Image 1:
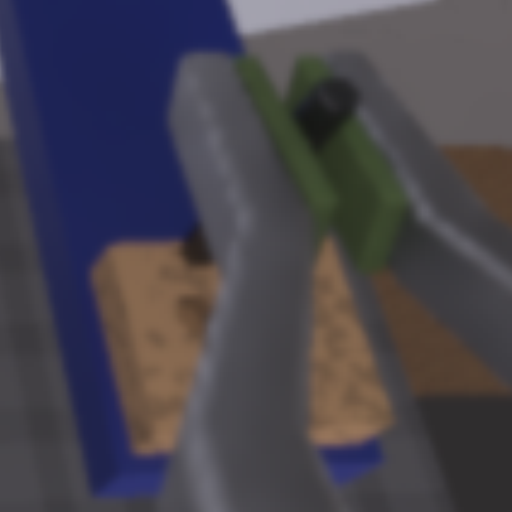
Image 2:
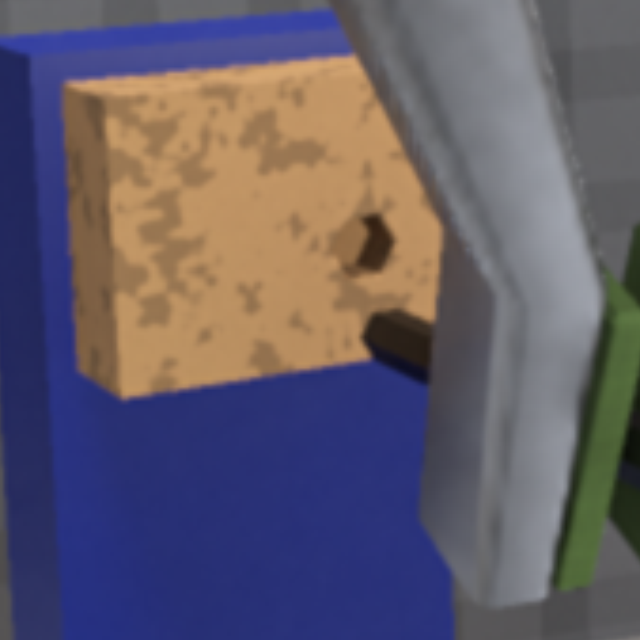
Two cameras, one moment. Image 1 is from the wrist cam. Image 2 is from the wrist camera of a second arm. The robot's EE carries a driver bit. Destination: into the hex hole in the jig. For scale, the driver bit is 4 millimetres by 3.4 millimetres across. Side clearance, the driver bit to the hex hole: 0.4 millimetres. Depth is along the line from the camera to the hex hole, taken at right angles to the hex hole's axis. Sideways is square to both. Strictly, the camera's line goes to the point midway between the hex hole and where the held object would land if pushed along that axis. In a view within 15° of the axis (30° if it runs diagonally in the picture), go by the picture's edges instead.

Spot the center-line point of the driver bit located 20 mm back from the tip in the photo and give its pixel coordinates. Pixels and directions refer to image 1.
(254, 188)
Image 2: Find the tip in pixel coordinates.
(384, 333)
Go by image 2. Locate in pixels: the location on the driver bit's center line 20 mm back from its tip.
(515, 393)
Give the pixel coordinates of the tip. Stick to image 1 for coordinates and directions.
(195, 254)
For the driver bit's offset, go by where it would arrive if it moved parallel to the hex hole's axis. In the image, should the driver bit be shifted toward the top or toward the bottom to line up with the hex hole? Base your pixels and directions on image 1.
Toward the bottom
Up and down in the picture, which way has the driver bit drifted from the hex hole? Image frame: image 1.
Up
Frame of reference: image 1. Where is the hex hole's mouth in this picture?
(197, 313)
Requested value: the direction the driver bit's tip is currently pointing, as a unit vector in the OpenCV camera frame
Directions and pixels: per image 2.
[-0.51, -0.09, 0.86]
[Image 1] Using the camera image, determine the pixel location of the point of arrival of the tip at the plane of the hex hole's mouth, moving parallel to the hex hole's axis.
(186, 264)
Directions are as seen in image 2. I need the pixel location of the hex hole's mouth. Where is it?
(364, 247)
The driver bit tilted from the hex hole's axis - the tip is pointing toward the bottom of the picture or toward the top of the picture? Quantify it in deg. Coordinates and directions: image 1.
0°
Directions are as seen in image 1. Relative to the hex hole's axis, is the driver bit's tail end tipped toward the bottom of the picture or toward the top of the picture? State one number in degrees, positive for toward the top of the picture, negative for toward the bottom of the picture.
0
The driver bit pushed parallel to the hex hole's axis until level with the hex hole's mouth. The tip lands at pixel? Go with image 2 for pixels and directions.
(364, 324)
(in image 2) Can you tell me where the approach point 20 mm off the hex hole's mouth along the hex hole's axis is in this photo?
(491, 297)
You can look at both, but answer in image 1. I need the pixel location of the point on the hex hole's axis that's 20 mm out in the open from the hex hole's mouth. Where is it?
(257, 253)
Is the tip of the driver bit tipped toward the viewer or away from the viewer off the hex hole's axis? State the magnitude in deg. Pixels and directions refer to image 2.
0°
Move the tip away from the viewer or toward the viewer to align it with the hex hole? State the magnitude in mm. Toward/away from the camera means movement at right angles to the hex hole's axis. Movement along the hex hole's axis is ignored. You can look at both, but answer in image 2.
2 mm toward
